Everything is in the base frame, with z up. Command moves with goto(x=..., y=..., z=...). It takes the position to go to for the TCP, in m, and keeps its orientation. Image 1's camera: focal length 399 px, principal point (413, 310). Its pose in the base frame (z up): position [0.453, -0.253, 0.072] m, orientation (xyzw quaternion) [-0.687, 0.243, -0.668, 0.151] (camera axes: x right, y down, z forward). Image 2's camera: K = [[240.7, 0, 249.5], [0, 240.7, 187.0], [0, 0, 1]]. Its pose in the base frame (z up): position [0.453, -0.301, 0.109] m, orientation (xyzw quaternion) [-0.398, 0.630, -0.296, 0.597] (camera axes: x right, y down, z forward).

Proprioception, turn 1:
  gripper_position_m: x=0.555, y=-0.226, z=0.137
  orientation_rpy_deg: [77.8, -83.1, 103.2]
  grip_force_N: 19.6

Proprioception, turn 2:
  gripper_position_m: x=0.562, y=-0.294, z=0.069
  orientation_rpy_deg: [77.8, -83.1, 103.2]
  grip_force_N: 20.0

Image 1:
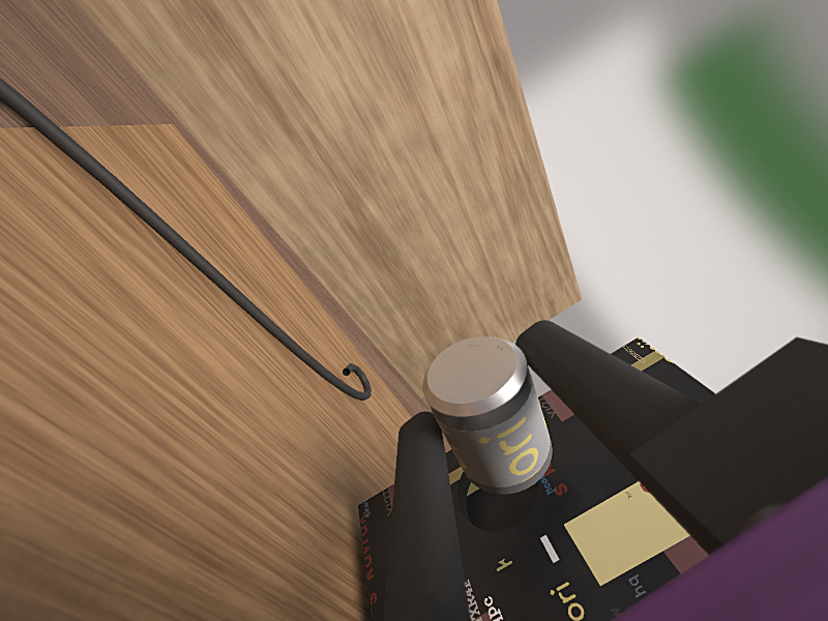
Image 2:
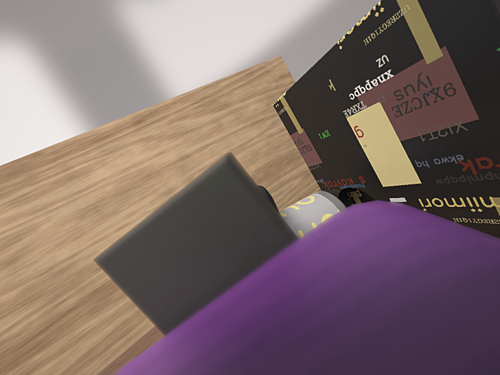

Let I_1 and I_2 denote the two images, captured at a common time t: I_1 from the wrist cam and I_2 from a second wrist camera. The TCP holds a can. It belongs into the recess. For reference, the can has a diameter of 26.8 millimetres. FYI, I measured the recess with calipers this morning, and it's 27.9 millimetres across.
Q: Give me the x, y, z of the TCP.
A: x=0.562, y=-0.294, z=0.069

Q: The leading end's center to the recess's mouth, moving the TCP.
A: goto(x=0.573, y=-0.308, z=0.060)

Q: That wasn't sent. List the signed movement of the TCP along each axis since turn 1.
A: x=0.007, y=-0.068, z=-0.068

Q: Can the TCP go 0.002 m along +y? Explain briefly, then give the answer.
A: Now at x=0.562, y=-0.294, z=0.069
Move by x=0.000, y=0.002, z=0.000
x: 0.562 + 0.000 = 0.562
y: -0.294 + 0.002 = -0.292
z: 0.069 + 0.000 = 0.069
Answer: goto(x=0.562, y=-0.292, z=0.069)
